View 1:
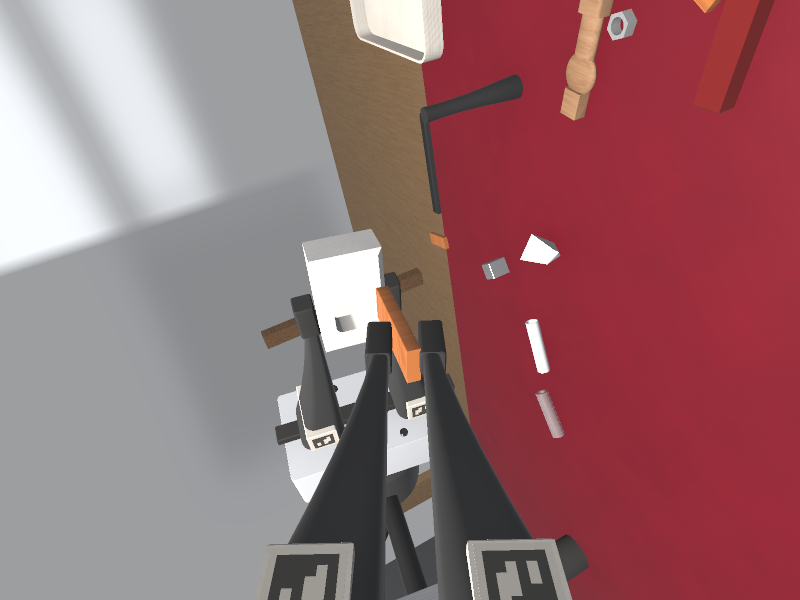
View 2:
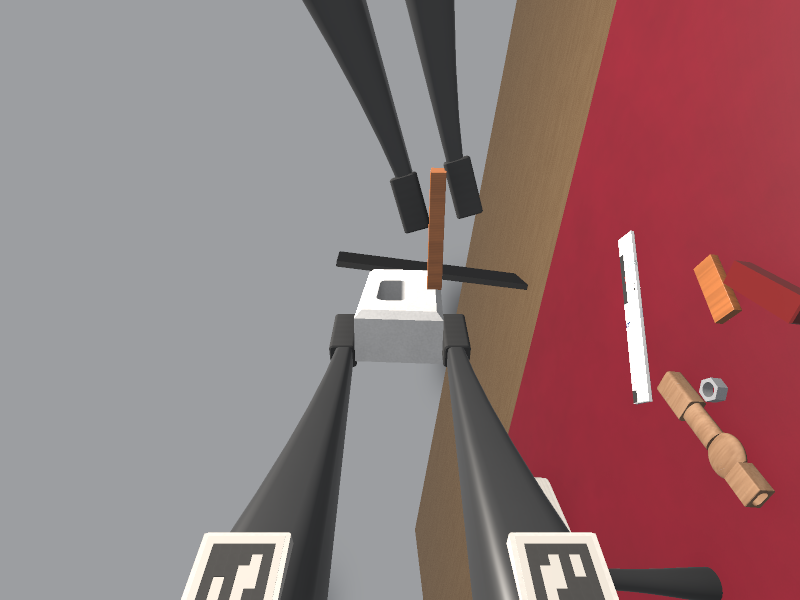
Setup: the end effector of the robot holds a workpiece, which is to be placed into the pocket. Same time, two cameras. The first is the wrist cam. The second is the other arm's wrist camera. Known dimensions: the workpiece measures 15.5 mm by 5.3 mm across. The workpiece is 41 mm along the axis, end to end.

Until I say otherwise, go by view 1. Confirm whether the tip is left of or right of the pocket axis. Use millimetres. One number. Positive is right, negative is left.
15.7
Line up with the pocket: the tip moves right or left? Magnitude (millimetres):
left, 15.7 mm
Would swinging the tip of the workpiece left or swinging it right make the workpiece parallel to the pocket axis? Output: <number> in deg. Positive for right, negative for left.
-0.2
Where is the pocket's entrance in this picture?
[346, 312]
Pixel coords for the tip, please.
[382, 301]
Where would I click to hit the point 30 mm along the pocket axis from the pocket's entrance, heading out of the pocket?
[364, 359]
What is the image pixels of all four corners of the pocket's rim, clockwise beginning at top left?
[330, 295], [355, 289], [361, 327], [337, 333]
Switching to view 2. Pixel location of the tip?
[434, 282]
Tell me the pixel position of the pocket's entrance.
[392, 289]
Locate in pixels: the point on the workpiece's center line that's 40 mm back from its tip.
[438, 171]
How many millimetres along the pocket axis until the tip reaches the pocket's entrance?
2.4 mm
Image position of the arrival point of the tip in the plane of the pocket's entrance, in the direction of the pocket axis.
[434, 288]
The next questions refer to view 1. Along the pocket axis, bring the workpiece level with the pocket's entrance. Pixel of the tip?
[381, 298]
